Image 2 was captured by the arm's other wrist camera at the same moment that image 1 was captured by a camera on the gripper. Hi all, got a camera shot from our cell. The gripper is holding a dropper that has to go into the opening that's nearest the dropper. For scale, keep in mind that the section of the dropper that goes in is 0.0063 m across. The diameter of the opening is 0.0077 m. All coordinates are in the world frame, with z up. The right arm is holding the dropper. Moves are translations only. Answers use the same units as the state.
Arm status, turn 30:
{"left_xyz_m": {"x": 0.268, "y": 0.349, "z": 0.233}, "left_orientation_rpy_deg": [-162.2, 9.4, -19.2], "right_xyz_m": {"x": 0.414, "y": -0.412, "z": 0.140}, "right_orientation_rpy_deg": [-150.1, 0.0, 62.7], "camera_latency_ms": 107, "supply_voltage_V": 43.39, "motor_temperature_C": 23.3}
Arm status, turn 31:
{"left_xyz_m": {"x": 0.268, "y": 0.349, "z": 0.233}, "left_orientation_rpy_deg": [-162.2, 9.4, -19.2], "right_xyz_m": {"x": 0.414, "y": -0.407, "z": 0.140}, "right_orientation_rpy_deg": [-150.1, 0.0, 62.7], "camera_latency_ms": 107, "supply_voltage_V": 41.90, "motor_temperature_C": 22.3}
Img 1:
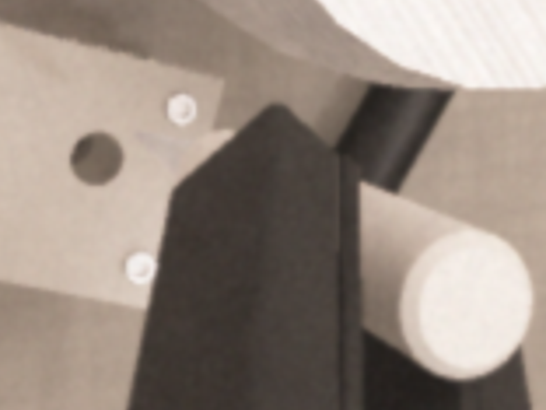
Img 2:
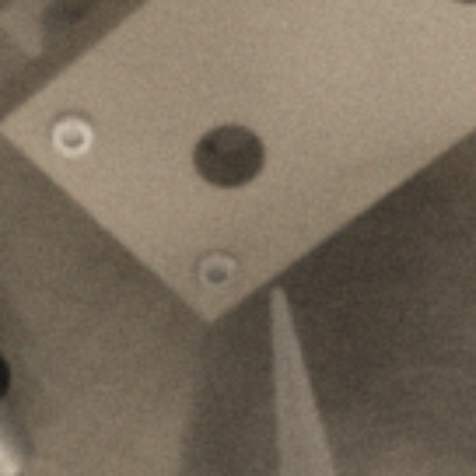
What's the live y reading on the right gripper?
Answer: -0.407 m
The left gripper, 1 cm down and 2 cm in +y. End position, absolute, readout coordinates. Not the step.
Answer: {"x": 0.268, "y": 0.369, "z": 0.223}
